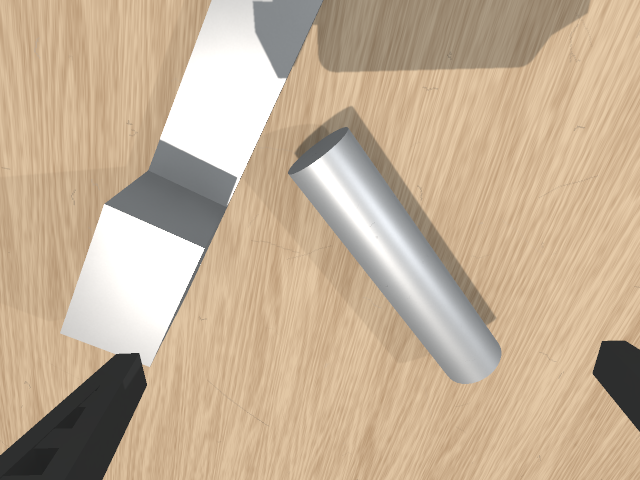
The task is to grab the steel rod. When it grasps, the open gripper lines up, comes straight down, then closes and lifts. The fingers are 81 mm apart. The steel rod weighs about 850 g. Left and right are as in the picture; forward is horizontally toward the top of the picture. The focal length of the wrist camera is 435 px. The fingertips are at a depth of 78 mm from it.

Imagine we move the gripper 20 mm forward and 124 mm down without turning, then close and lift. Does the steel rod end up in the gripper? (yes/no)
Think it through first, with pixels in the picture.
Open fingertips: (241, 129) and (435, 124)
Their height above the table: 14 mm
Way in: clear.
The fingers overlap it by 14 mm from their tips.
They meet a corner or a slope.
That's too steep for friction to hold.
Answer: no
